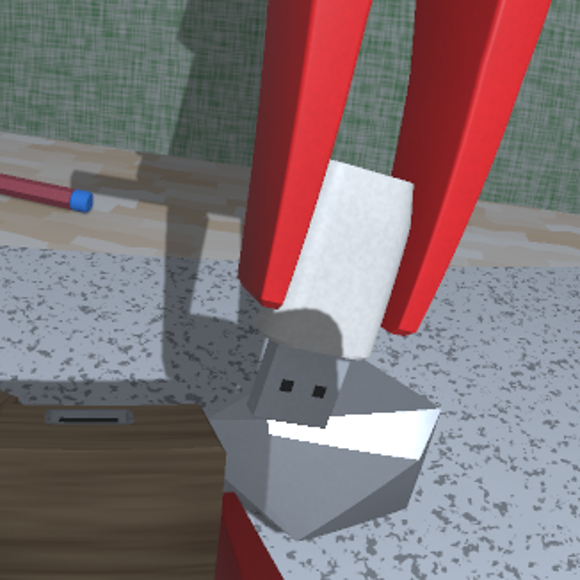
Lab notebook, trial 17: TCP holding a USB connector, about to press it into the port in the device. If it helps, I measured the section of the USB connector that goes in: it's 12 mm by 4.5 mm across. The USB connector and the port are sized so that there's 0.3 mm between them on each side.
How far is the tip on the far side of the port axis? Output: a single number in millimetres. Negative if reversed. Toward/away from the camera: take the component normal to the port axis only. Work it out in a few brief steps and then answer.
Tip at (285, 418), port at (89, 416)
Gap along the axis ≈ 3.3 mm
Pushed straight in, it lands at (283, 438)
Its miss has a component of 16.0 px to the near side
Scale that way ≈ 2.37 px/mm
Offset = 16.0 / 2.37 = 6.8 mm
=> -6.8
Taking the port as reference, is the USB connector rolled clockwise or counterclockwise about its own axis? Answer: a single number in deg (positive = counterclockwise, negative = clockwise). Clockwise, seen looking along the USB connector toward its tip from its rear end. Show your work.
Across its tip, its midline runs from (248, 411) to (321, 423)
Matched to the port, that would run from (248, 411) to (321, 423)
So it's rolled about 0°
=> 0
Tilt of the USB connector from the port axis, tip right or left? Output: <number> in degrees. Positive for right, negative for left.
-15
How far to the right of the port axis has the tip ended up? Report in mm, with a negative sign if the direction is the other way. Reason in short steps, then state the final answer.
Tip at (285, 418), port at (89, 416)
Gap along the axis ≈ 3.3 mm
Pushed straight in, it lands at (283, 438)
Its miss has a component of 197.0 px right
Scale that way ≈ 6.5 px/mm
Offset = 197.0 / 6.5 = 30.3 mm
=> 30.3
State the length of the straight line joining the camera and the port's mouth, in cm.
11.1 cm
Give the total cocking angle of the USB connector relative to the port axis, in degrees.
15
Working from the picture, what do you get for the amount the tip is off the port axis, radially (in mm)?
31.0
